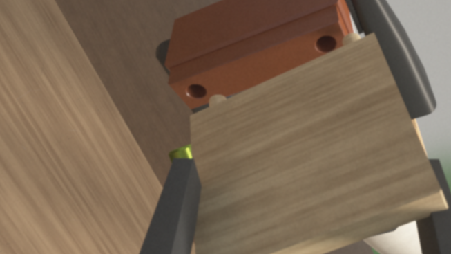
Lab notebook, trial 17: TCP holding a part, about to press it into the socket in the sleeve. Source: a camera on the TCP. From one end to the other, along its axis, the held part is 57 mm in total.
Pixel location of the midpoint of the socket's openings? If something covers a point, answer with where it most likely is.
(258, 68)

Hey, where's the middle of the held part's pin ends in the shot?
(281, 70)

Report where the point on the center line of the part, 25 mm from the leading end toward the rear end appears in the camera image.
(296, 134)

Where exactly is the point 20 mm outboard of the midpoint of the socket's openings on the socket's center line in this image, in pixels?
(258, 115)

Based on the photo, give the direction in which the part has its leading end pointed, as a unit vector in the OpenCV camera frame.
[-0.19, -0.78, 0.60]

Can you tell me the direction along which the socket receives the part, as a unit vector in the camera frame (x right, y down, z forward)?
[-0.07, -0.75, 0.66]

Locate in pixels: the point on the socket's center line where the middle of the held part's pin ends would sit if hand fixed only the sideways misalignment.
(258, 78)

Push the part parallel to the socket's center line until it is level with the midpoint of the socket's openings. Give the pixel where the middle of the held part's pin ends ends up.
(281, 60)

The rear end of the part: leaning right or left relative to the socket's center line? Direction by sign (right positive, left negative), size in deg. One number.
7

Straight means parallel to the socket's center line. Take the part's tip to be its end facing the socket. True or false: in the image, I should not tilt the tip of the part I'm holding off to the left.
True

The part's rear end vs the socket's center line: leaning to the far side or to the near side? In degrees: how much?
3 degrees to the far side

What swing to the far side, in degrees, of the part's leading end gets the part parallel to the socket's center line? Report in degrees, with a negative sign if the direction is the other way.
3

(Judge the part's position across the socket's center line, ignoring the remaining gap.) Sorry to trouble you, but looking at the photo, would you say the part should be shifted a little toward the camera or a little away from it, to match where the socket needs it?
away

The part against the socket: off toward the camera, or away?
toward the camera

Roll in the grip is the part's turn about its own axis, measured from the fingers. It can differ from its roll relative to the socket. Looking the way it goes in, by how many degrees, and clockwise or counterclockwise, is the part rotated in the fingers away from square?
It's rotated 23° counterclockwise away from square.

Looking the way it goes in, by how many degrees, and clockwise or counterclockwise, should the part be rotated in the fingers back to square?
It should be rotated 23° clockwise back to square.

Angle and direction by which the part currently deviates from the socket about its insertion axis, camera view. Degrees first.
2° counterclockwise

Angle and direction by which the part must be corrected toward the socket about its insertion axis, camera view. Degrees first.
2° clockwise
